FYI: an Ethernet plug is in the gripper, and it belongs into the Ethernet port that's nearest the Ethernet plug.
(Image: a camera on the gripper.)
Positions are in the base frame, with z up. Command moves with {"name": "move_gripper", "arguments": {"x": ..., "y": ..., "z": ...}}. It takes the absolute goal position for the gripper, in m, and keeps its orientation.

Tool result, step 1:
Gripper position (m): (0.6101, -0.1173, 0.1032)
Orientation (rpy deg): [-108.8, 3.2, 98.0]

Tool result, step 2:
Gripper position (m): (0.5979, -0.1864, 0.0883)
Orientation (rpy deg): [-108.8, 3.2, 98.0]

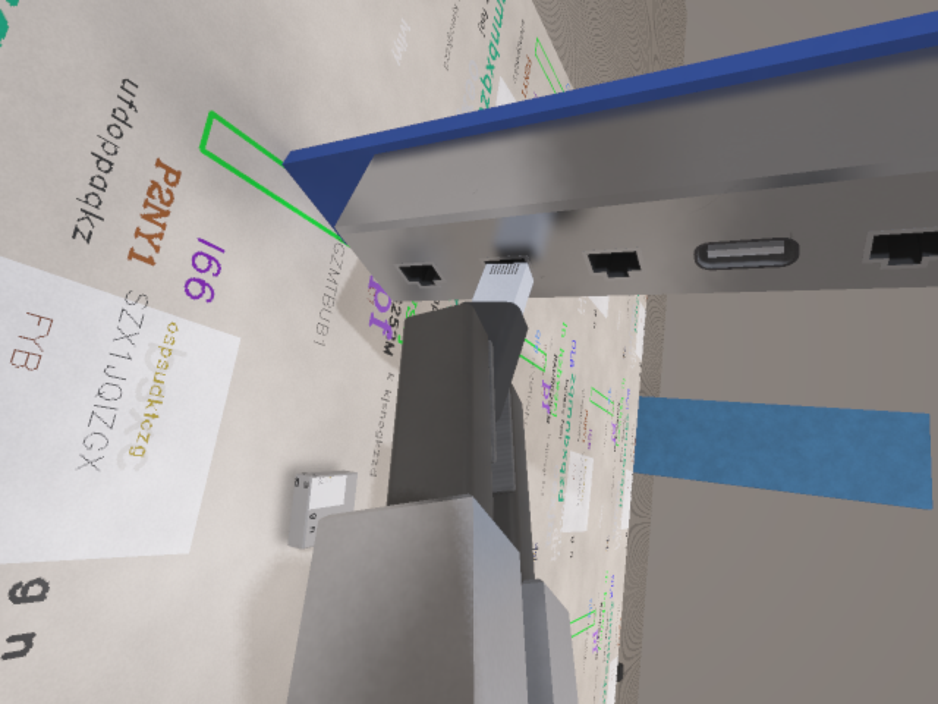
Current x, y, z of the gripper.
(0.5979, -0.1864, 0.0883)

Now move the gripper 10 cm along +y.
{"name": "move_gripper", "arguments": {"x": 0.5979, "y": -0.0864, "z": 0.0883}}
